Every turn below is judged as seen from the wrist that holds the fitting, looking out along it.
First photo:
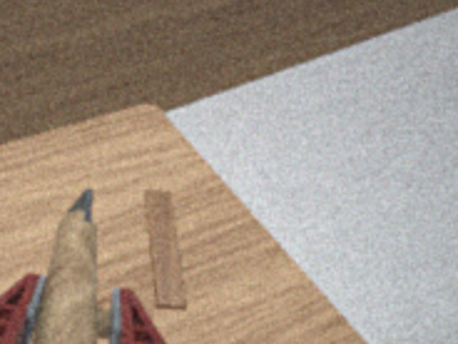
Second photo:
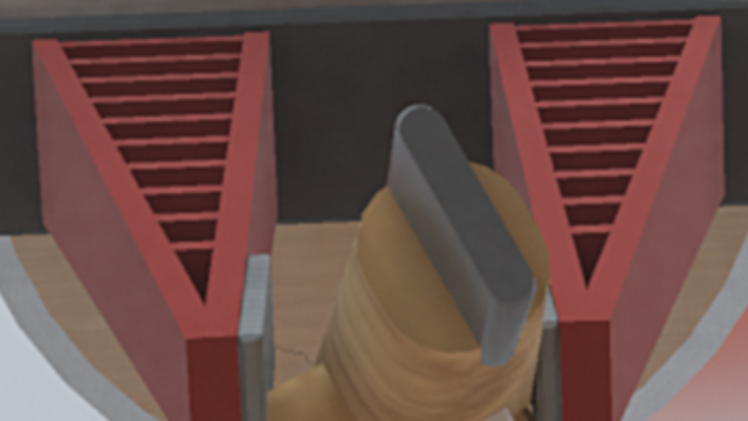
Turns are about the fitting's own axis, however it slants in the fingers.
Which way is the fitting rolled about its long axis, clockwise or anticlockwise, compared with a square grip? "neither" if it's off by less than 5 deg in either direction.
clockwise
